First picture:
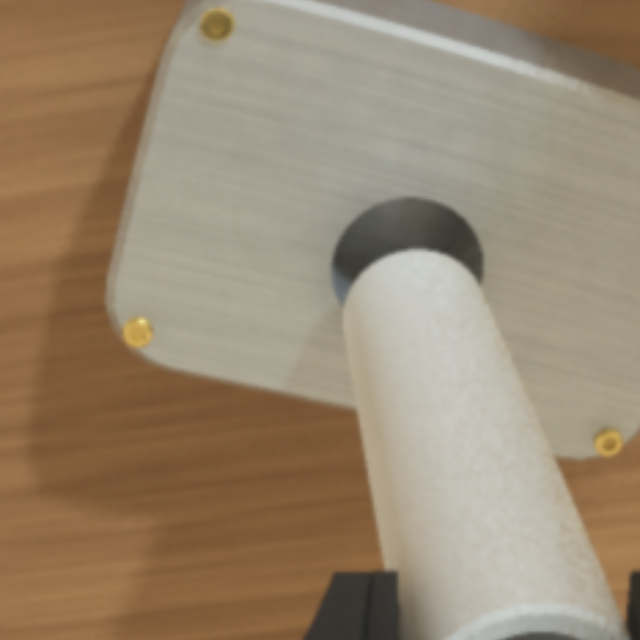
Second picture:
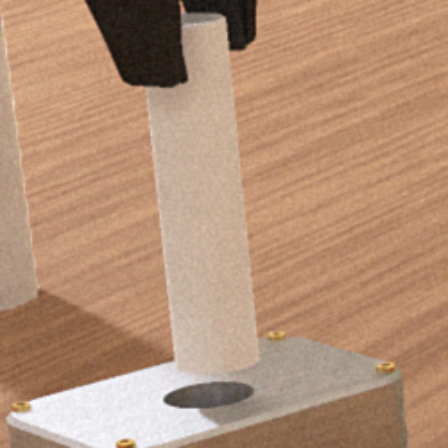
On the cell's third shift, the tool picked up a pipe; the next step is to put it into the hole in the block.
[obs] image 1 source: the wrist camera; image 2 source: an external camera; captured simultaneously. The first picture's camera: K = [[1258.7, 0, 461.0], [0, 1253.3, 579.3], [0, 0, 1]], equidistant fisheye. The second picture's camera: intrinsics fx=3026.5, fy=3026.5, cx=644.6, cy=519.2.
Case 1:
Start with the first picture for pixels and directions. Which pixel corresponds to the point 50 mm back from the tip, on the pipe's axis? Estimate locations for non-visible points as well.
x=478, y=532

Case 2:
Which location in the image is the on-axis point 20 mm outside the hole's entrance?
x=424, y=330

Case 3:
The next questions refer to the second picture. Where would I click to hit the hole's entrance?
x=208, y=395

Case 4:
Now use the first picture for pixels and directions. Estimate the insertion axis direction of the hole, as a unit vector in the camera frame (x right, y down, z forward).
[-0.14, -0.57, 0.81]

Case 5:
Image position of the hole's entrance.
x=407, y=269

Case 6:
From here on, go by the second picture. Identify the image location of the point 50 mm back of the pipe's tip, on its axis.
x=194, y=132

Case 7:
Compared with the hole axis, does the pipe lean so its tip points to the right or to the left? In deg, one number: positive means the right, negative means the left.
-1

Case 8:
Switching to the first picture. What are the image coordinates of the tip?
x=414, y=316

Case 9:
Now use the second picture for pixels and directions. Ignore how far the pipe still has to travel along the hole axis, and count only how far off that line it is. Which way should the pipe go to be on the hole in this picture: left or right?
left

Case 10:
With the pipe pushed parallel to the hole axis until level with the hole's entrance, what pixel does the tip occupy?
x=221, y=396

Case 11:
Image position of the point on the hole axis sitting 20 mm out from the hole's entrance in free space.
x=198, y=305

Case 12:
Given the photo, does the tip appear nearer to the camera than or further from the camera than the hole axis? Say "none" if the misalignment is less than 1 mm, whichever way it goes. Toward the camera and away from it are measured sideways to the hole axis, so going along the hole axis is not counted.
Nearer

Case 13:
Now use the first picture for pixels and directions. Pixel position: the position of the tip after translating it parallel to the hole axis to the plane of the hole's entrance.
x=408, y=294

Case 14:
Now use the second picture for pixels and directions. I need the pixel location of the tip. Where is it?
x=217, y=362

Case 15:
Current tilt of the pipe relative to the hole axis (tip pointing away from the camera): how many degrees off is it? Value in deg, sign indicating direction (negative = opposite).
-1

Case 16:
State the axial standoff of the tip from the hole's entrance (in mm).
7.7 mm
